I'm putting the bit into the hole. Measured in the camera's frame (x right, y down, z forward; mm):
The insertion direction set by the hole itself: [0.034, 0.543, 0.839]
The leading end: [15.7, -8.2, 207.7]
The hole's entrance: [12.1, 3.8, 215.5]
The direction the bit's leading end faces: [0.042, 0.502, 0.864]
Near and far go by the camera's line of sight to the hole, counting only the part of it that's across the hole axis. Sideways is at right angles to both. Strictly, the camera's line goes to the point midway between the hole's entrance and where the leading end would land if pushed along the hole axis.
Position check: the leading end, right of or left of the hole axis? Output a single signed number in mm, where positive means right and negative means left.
3.7
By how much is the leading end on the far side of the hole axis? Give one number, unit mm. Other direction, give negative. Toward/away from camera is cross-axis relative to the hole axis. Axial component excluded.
6.1
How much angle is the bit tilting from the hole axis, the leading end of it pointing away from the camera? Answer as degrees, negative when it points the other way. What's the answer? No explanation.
2.8
